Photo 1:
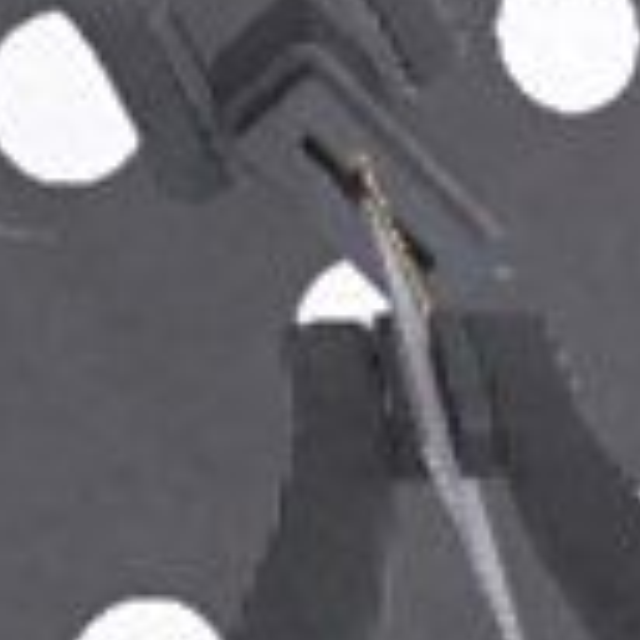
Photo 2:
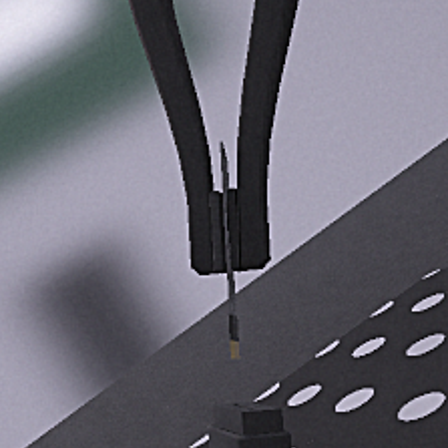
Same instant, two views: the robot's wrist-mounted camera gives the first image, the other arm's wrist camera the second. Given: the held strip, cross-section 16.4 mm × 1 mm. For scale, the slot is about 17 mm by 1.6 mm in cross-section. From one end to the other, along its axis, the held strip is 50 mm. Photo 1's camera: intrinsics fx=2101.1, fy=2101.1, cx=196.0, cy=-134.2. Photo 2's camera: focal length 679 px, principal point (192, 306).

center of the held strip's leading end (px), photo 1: (388, 234)
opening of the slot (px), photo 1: (366, 205)
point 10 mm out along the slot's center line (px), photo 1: (377, 248)
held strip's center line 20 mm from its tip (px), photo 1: (417, 340)
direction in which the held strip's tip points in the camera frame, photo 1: [-0.02, -0.23, 0.97]
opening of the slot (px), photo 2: (245, 406)
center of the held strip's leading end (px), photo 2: (235, 358)
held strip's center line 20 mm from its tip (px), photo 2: (230, 274)
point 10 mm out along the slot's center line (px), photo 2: (242, 364)
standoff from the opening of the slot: 11.4 mm
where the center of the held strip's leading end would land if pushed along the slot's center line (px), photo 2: (238, 407)
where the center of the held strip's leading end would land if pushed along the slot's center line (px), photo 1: (375, 185)

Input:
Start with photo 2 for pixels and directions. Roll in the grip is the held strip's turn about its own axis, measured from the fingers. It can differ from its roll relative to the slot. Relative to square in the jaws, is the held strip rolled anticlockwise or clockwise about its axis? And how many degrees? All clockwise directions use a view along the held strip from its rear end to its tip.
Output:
21° anticlockwise

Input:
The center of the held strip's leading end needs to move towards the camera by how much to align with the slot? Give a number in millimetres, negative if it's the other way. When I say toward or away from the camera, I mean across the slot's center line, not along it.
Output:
-1.4

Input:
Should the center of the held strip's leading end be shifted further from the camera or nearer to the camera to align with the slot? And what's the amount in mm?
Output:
1.4 mm further

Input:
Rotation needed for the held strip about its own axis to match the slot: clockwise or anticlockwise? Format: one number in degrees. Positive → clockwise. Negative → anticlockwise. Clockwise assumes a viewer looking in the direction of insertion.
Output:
-20

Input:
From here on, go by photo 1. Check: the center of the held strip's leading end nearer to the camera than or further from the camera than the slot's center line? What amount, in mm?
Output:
1.6 mm nearer

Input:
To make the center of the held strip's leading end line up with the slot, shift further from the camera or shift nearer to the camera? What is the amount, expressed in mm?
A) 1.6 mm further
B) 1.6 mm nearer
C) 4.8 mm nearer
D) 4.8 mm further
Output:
A
